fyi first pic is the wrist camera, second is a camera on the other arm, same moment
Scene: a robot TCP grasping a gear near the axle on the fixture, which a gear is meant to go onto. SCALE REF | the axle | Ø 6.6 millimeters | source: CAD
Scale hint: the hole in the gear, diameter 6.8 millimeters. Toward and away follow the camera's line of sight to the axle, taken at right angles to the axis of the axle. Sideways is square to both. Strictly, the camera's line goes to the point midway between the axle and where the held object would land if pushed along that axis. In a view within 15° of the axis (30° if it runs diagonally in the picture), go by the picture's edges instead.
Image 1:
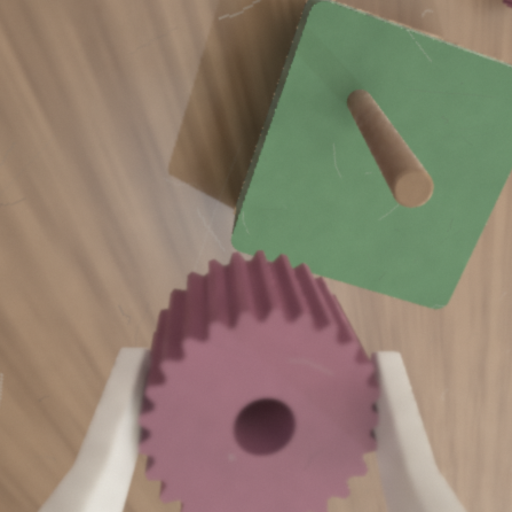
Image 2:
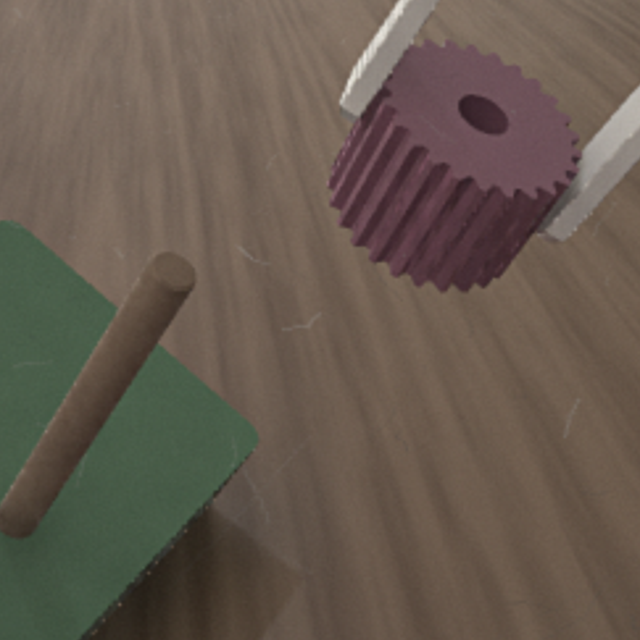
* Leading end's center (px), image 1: (251, 343)
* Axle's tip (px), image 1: (413, 189)
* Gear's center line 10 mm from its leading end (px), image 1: (257, 383)
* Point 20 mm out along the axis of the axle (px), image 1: (450, 249)
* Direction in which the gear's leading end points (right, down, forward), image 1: [-0.15, -0.15, 0.98]
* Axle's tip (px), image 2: (174, 268)
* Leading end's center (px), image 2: (422, 212)
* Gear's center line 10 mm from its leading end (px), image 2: (454, 160)
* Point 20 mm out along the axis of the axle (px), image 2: (246, 155)
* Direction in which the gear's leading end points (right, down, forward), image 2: [-0.35, 0.62, 0.71]
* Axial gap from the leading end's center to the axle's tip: 14.8 mm
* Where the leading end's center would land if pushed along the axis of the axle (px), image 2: (365, 284)
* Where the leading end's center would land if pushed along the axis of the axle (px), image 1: (254, 286)
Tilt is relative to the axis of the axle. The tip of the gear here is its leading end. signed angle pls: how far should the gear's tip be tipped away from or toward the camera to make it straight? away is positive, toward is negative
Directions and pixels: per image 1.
-6°
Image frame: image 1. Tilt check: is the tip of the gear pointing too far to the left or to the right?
left
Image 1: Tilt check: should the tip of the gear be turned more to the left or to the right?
right
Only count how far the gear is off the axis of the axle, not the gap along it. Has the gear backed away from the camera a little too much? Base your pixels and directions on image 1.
Yes
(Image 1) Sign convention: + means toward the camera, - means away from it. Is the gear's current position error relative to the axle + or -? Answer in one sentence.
The error is -.
